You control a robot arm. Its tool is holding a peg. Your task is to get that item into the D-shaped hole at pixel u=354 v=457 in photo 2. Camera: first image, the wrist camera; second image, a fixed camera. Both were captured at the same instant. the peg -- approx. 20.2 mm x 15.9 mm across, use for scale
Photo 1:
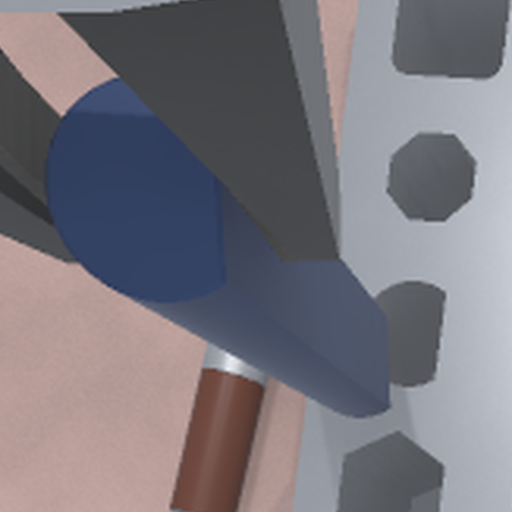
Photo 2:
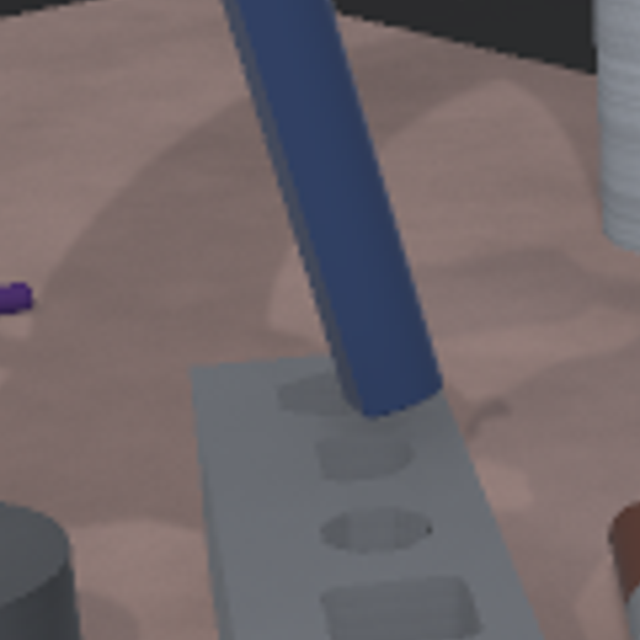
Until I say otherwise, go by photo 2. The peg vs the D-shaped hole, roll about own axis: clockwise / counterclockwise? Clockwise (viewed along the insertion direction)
Counterclockwise

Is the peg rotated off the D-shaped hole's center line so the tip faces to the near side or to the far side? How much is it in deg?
Near side, 7°

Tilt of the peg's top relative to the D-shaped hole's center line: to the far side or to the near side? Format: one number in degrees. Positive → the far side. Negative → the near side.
7

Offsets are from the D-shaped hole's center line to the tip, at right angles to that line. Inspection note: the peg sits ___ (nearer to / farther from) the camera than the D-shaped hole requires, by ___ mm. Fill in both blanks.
Farther from, 9.0 mm

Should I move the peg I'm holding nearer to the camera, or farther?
I should move it nearer.

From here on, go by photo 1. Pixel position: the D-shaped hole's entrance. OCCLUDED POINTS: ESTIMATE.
[410, 333]

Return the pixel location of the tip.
[357, 362]

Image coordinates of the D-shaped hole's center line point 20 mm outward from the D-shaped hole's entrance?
[374, 294]

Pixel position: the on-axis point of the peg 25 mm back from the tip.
[332, 340]

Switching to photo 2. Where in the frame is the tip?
[387, 400]

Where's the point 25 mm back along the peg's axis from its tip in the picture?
[345, 262]

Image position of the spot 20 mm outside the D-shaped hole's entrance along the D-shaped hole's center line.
[346, 346]

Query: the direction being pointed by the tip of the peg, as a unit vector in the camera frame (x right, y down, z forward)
[0.25, 0.92, 0.31]

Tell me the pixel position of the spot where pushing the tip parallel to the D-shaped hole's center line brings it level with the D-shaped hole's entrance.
[390, 435]

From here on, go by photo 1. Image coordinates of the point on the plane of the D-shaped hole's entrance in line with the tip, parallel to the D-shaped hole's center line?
[369, 373]
